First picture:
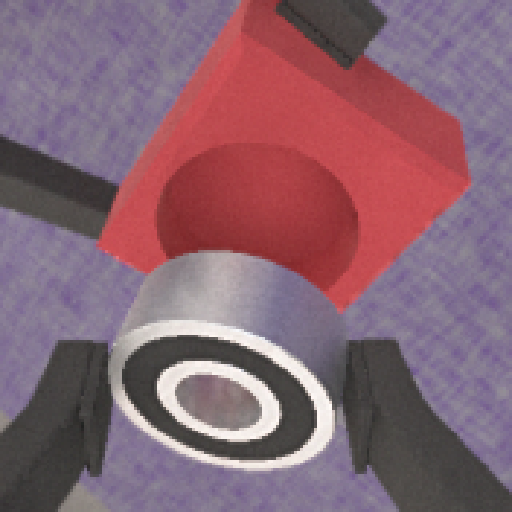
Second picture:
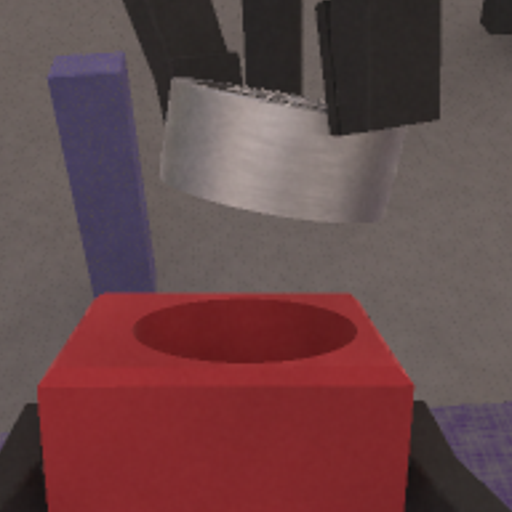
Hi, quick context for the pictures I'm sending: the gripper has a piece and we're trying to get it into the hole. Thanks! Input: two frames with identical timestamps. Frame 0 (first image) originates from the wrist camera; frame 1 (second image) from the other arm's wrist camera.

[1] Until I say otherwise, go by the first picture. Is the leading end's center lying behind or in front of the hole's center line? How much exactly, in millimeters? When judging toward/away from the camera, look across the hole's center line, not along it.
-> 6 mm behind
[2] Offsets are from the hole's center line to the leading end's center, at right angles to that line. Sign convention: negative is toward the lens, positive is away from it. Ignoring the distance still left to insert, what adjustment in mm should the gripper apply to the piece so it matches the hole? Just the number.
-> -6
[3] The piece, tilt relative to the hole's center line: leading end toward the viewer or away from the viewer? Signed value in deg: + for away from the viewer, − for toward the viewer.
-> -7.2
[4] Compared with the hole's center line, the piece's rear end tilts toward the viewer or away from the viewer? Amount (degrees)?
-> 7.2 deg away
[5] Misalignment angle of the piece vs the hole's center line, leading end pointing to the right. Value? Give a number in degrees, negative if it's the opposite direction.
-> 7.0
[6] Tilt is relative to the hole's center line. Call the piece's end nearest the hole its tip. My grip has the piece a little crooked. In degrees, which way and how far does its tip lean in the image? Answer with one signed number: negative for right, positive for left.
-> -7.0°
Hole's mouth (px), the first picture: (256,231)
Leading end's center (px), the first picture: (241,332)
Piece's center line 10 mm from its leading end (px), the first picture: (227,374)
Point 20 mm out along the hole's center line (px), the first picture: (246,294)
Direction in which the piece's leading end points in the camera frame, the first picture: [0.23, -0.70, 0.68]
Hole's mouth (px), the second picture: (244,326)
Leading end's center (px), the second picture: (272,193)
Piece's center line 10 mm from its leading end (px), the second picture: (283,136)
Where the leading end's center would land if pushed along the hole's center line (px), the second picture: (270,322)
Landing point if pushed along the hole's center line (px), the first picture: (254,253)
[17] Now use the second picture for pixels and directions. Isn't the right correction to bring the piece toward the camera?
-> Yes
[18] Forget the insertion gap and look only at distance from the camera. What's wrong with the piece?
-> Too far from the camera.
